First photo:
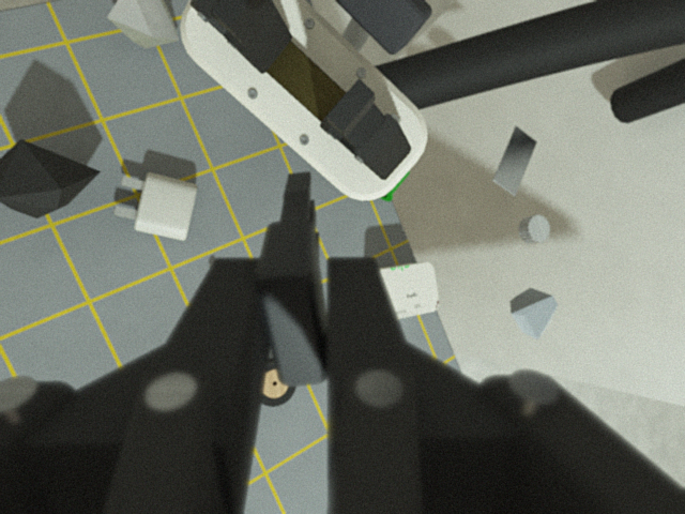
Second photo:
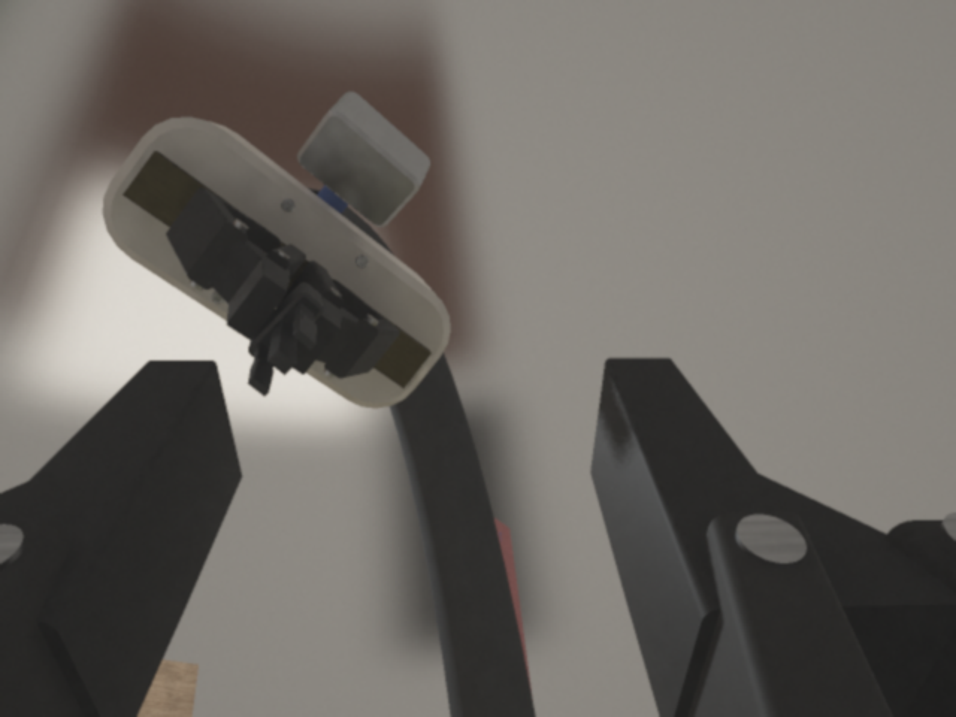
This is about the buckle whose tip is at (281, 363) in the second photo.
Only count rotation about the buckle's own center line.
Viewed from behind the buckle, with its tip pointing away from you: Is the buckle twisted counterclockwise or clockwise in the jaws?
counterclockwise
